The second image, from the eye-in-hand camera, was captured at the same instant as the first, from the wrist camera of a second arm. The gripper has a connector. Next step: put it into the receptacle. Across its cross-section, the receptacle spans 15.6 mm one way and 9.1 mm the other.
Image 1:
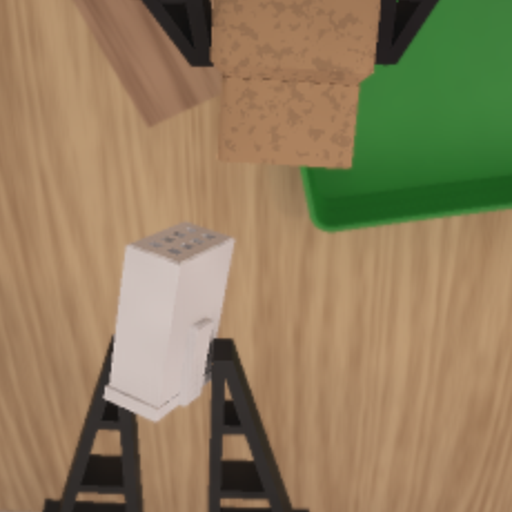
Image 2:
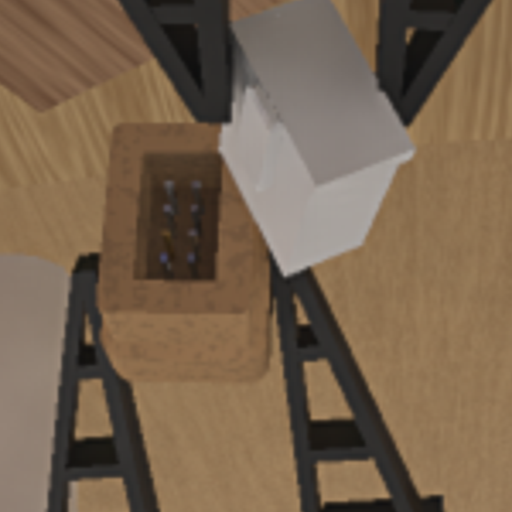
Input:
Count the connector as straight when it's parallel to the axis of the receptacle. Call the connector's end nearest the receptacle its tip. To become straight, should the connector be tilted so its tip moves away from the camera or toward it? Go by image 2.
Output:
It should be tilted so its tip moves toward the camera.
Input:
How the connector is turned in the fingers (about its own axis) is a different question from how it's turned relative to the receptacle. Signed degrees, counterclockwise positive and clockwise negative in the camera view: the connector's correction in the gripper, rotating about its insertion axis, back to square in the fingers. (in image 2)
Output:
-27.9°
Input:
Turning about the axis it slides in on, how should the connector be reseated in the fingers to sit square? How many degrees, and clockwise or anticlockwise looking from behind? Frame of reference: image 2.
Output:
27.9 degrees clockwise
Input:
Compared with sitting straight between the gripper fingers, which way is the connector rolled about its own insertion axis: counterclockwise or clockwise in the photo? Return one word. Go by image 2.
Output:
counterclockwise
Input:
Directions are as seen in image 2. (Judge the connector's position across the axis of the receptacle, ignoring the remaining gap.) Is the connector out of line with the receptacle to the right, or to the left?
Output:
right
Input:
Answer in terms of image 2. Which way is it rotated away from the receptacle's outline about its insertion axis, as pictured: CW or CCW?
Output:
CCW
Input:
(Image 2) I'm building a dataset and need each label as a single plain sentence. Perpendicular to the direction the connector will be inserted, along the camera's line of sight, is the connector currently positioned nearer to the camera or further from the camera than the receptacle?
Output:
It is positioned nearer to the camera.
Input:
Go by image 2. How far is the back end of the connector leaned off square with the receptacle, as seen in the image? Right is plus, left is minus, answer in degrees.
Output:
7.0°
